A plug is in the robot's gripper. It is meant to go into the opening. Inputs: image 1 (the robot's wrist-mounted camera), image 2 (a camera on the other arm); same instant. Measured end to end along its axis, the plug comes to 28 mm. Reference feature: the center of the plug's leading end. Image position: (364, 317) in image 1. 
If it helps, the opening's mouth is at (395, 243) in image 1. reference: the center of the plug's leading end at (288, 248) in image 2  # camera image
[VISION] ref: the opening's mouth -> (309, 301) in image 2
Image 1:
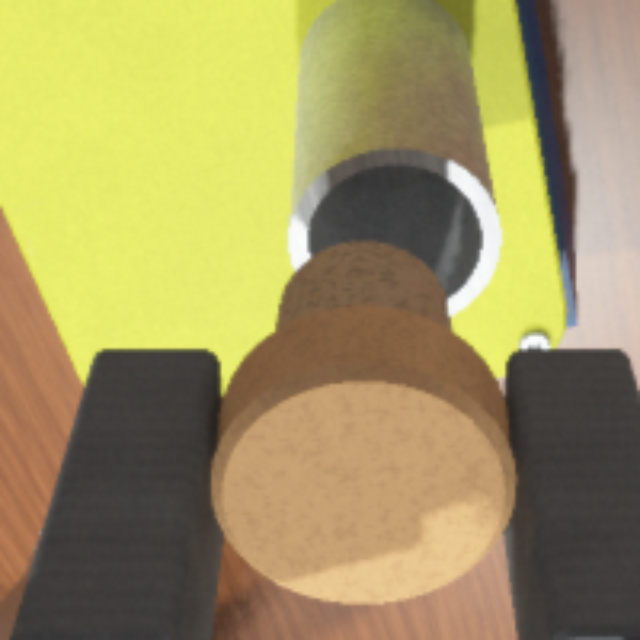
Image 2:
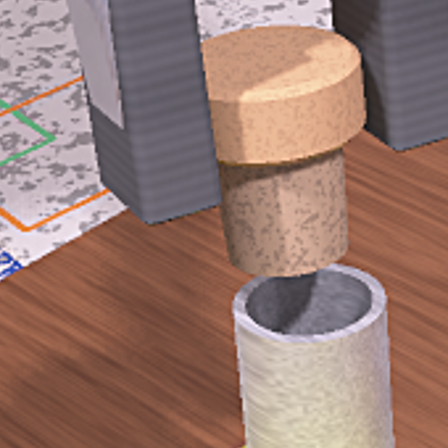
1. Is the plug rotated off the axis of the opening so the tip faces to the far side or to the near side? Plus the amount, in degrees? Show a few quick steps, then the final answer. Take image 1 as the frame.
If it were straight, the plug would be seen about 35° from end-on
It's seen about 31° from end-on
Its rear end leans 35 - 31 = 4° to the near side, so its tip points to the far side
Final answer: Far side, 4°
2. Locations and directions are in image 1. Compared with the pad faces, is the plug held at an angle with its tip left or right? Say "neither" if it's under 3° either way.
neither
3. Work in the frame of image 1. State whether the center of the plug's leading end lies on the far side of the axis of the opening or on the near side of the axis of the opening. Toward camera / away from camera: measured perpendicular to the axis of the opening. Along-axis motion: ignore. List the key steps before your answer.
Image 1: tip at (364, 317), opening at (395, 243)
Image 2: tip at (288, 248), opening at (309, 301)
Let g be the gap along the axis, d the offset away from image 1's camera, and s the offset to the right in image 1
s ≈ -3.3 mm
In image 1 it looks 6.8 mm out along the axis: 0.53 g + 0.85 d + 0.02 s = 6.8
In image 2 it looks 7.4 mm out along the axis: 0.85 g - 0.47 d + 0.23 s = 7.4
Solving: g = 10.5 mm, d = 1.6 mm
Final answer: Far side
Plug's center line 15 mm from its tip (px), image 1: (364, 407)
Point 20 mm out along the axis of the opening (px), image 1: (402, 362)
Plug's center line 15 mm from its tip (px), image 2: (276, 146)
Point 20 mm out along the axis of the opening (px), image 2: (299, 174)
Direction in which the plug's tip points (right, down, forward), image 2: [0.05, 0.87, 0.49]
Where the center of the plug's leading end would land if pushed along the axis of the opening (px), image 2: (293, 313)
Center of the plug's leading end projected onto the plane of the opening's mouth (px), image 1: (362, 258)
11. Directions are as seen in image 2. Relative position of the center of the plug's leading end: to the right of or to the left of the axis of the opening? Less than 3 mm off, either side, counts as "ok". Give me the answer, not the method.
ok
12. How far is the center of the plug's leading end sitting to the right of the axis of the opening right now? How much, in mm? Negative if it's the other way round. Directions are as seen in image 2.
-2.3
